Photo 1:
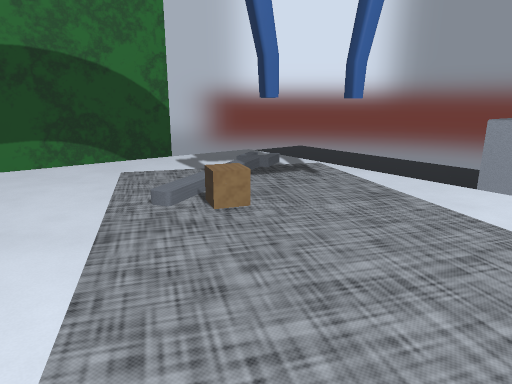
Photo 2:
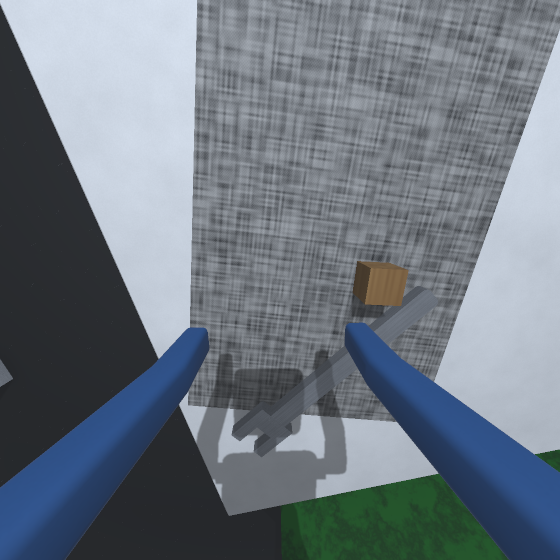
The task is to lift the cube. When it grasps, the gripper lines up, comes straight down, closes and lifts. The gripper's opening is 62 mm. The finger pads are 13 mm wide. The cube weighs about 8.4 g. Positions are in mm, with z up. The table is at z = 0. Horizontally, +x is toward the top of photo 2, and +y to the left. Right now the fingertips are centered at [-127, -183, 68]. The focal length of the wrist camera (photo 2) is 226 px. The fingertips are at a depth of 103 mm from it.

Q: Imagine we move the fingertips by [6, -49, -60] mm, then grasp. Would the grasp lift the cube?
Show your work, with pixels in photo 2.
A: Open fingertips: [301, 286] and [388, 284]
Their height above the table: 8 mm
Way in: a finger hits the cube at [402, 282].
Answer: No

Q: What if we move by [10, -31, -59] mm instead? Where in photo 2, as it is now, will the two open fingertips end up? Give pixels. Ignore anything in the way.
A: [275, 282] and [363, 280]
